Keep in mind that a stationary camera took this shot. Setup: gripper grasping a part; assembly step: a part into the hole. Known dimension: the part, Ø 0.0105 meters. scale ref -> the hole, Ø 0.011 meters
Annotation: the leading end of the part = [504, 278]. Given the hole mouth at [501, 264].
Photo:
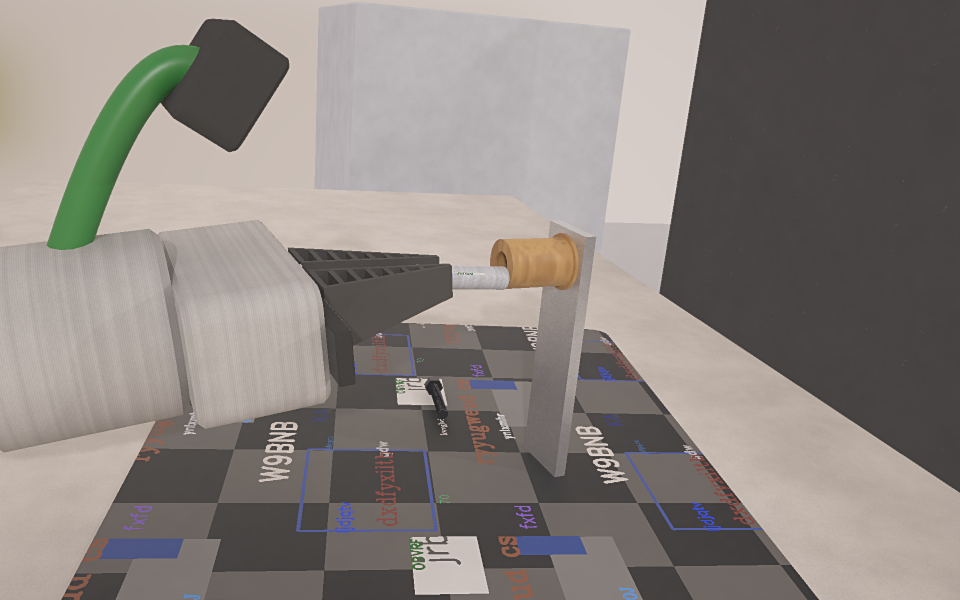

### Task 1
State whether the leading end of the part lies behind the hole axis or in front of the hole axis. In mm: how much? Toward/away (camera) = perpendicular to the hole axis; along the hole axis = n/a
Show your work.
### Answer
Tip at [504, 278], hole at [501, 264]
Gap along the axis ≈ 0.6 mm
Pushed straight in, it lands at [505, 278]
Its miss has a component of 3.4 px toward the viewer
Scale that way ≈ 1.0 px/mm
Offset = 3.4 / 1.0 = 3.4 mm
Answer: in front, 3.4 mm

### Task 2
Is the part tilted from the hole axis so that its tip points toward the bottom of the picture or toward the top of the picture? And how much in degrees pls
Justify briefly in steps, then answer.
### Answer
Tip at [504, 278]
20 mm back along its center line: [465, 277]
If it were straight, that would be at [464, 280]
The difference has a component of 2.6 px toward the top of the picture
At about 2.26 px/mm, that's 2.6 / 2.26 = 1.2 mm
Its tail end leans asin(1.2 / 20) = 3° that way, so its tip points toward the bottom of the picture
Answer: down, 3°

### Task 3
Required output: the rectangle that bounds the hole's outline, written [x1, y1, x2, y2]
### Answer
[495, 252, 506, 276]

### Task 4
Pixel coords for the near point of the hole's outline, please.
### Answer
[506, 263]

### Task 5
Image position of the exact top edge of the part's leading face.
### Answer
[504, 267]

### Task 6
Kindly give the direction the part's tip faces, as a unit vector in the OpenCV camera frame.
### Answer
[0.87, 0.00, 0.49]

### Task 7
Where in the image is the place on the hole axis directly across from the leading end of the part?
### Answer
[500, 264]
